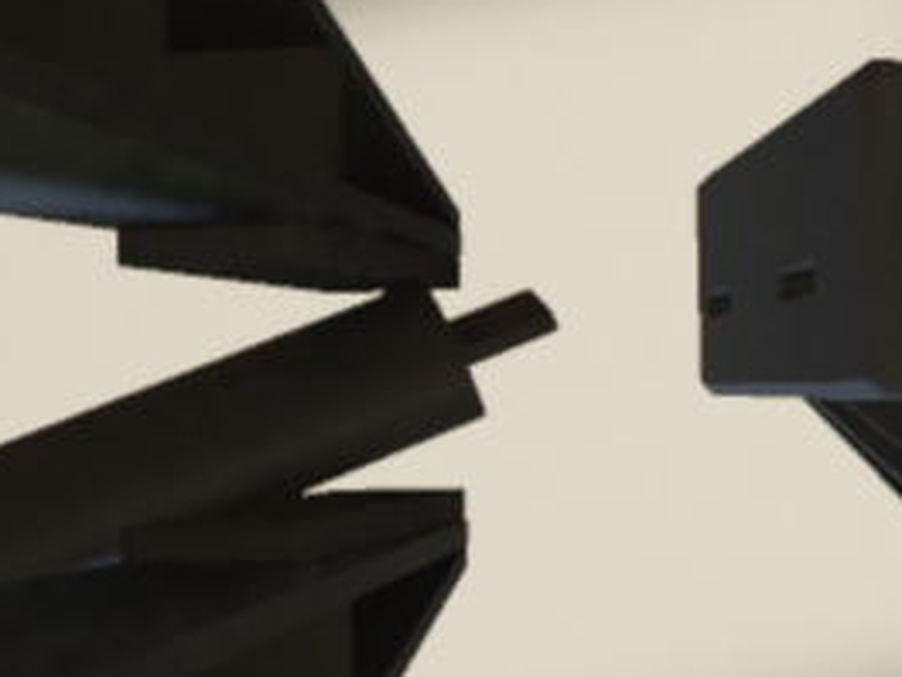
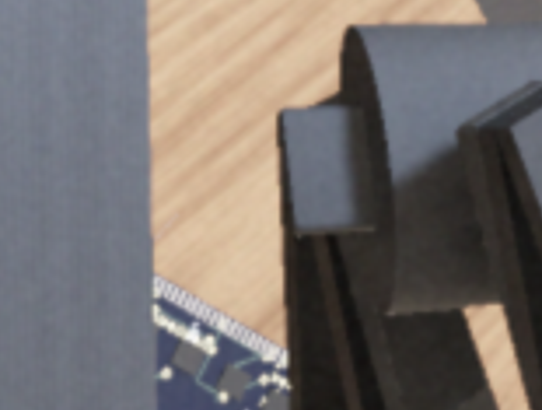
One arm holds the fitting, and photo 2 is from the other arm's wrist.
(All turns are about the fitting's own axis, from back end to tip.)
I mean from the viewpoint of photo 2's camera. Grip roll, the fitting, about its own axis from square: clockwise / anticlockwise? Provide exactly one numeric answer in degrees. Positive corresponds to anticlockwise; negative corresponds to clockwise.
15
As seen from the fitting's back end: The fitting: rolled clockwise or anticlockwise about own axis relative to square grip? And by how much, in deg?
Clockwise, 15°
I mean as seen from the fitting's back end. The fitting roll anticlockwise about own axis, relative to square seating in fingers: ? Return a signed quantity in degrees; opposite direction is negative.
-15
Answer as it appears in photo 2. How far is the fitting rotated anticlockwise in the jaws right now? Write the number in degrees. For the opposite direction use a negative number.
15
